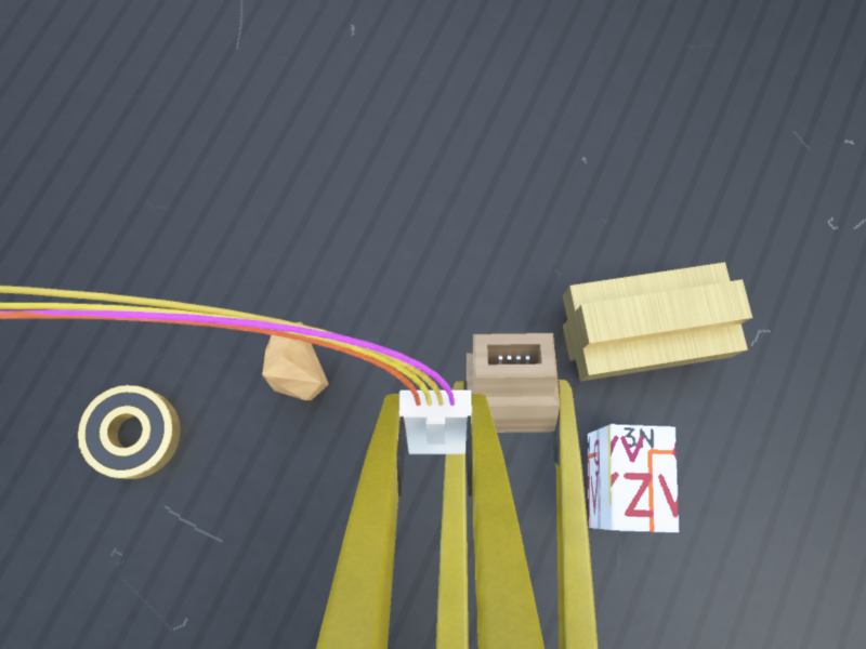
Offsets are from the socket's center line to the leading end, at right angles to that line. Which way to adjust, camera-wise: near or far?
Far.
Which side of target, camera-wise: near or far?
Near.
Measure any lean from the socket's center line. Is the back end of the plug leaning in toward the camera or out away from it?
toward
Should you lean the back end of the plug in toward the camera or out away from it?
away
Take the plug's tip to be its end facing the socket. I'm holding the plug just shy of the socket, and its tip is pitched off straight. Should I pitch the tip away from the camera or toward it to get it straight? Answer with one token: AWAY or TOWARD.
TOWARD
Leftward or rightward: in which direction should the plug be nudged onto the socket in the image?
Rightward
